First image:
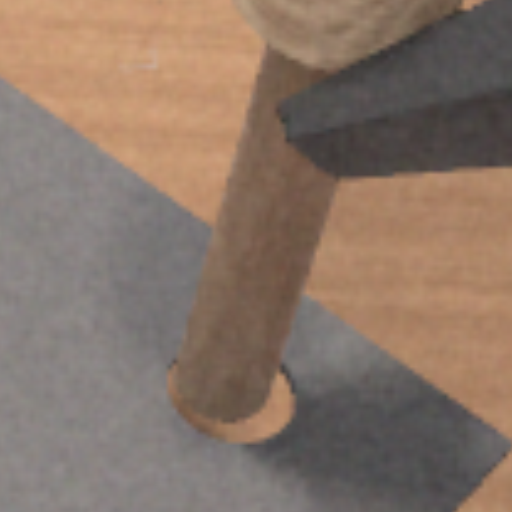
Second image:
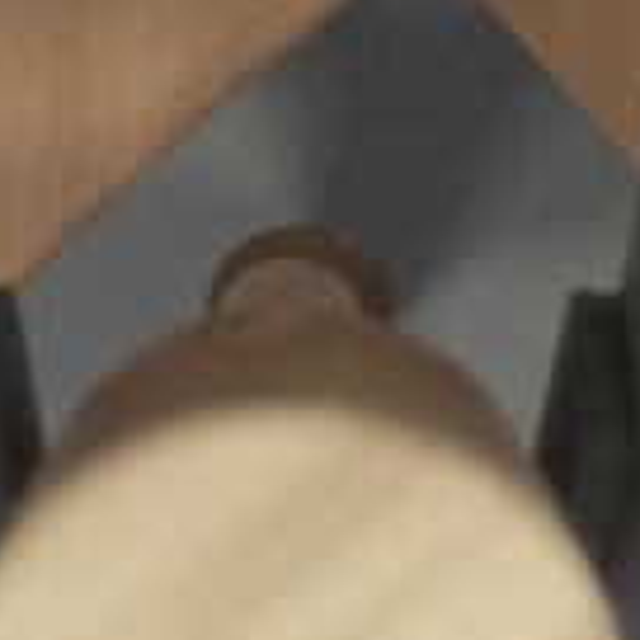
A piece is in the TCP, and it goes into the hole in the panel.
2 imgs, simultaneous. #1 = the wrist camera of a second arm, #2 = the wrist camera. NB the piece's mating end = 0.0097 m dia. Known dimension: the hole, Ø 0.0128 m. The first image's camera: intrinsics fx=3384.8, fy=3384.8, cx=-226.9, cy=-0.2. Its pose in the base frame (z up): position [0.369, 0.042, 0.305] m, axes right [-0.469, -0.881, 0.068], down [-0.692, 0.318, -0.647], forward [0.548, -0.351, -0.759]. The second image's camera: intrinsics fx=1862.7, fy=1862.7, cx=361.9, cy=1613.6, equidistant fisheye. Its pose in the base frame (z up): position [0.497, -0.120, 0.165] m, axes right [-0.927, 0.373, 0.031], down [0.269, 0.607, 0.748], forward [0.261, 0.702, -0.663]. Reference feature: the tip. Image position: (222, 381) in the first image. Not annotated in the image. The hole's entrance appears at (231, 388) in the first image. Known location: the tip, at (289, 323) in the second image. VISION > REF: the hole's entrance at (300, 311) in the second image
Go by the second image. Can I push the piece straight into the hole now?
Yes. It's lined up and straight, so push it straight in.
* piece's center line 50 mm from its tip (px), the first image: (319, 59)
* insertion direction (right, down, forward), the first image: [-0.07, 0.65, 0.76]
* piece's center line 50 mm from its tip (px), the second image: (287, 487)
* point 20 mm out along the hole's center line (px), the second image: (301, 358)
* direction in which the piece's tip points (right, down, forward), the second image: [-0.03, -0.75, 0.66]
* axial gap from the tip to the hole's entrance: 0.2 mm
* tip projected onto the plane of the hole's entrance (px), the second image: (289, 323)
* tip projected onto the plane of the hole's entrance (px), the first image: (221, 382)
